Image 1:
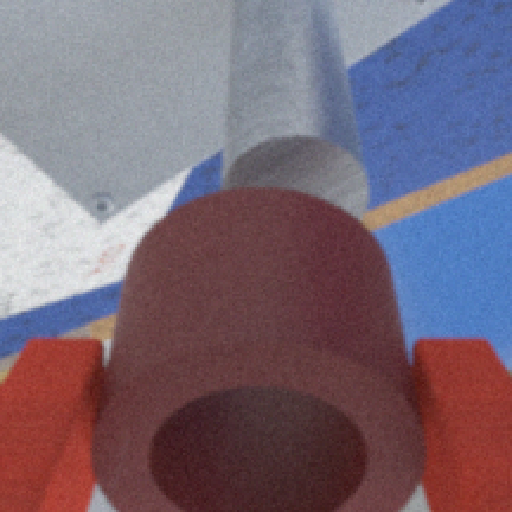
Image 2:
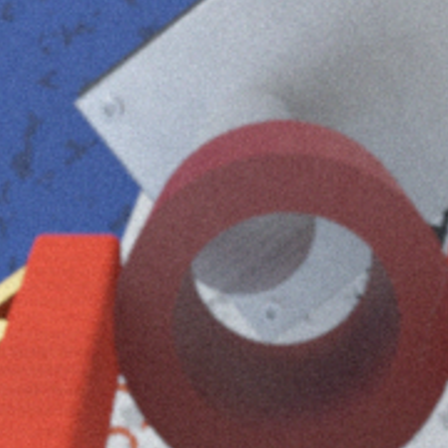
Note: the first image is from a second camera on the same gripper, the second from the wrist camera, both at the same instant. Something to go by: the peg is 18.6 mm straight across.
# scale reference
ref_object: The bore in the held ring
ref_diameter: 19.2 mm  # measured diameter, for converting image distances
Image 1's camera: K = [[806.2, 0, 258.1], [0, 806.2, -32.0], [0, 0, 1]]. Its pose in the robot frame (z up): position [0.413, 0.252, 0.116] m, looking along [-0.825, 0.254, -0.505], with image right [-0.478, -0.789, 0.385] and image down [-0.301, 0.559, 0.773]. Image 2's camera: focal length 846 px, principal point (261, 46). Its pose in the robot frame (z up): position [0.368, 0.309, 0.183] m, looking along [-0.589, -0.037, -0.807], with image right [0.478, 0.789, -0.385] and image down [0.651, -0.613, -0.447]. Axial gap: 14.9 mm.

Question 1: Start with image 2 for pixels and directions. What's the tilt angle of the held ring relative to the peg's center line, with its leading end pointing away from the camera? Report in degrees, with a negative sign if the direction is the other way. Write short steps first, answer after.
Leading end at (281, 255)
10 mm back along its center line: (283, 287)
If it were straight, that would be at (283, 287)
The difference has a component of 0.0 px farther from the camera
At about 10.37 px/mm, that's 0.0 / 10.37 = 0.0 mm
Its tail end leans asin(0.0 / 10) = 0° that way
Answer: 0

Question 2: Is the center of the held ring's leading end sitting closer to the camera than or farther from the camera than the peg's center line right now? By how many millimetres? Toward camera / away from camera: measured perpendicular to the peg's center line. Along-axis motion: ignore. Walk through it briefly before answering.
Image 2: leading end at (281, 255), peg at (241, 222)
Image 1: leading end at (258, 291), peg at (294, 196)
Let g be the gap along the axis, d the offset away from image 2's camera, and s the offset to the right in image 2
s ≈ 4.5 mm
In image 2 it looks 3.1 mm out along the axis: 0.26 g + 0.96 d - 0.08 s = 3.1
In image 1 it looks 9.7 mm out along the axis: 0.65 g - 0.76 d - 0.06 s = 9.7
Solving: g = 14.9 mm, d = -0.4 mm
Answer: Closer, 0.4 mm
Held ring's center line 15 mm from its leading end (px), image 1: (258, 419)
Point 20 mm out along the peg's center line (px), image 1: (302, 327)
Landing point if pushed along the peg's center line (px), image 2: (278, 218)
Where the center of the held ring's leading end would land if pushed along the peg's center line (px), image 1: (258, 199)
